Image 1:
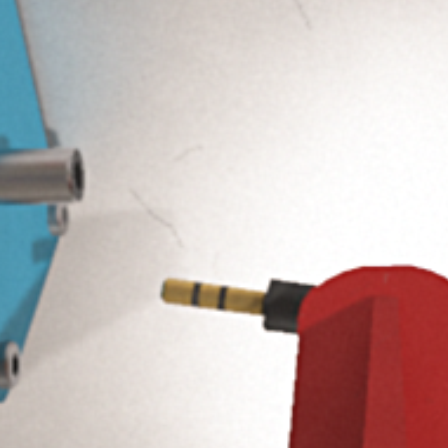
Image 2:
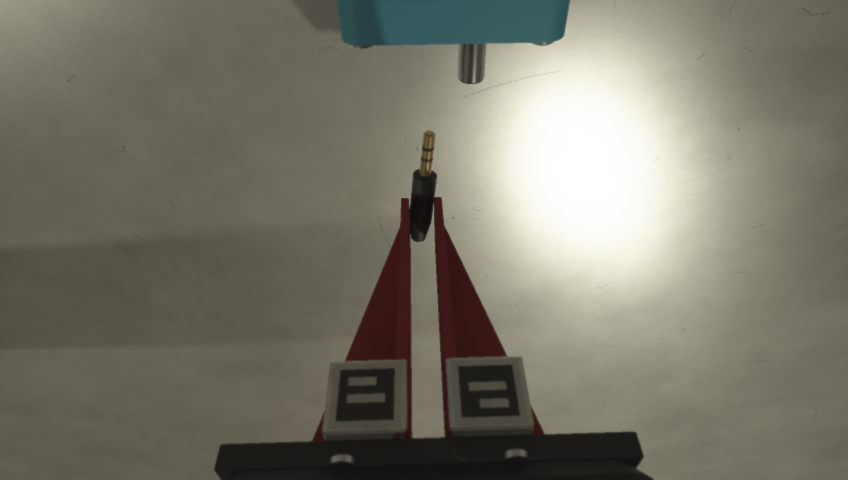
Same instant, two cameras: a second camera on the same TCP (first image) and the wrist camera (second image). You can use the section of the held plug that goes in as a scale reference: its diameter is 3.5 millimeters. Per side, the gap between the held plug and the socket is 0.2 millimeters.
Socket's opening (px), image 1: (77, 175)
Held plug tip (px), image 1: (162, 290)
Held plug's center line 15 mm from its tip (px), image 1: (274, 305)
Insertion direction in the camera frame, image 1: [-1.00, 0.03, 0.00]
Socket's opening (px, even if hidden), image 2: (470, 77)
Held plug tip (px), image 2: (429, 132)
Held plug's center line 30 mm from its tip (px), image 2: (420, 218)
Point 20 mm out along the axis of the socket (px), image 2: (468, 137)
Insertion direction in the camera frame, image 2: [-0.02, -0.70, -0.71]
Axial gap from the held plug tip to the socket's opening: 11.1 mm
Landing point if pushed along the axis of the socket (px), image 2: (429, 97)
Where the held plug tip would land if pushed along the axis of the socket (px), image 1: (79, 292)

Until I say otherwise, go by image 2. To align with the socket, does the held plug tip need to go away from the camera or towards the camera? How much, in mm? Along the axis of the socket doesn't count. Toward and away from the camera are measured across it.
Away, 10.6 mm

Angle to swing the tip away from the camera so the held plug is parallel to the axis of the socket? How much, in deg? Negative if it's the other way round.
-7

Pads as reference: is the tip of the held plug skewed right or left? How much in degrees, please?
Right, 6°

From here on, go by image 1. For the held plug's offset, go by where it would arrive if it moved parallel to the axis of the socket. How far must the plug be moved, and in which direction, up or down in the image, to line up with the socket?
15.4 mm up

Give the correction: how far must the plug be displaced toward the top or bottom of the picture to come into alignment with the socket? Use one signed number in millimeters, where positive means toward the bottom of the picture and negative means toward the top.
-15.4 mm
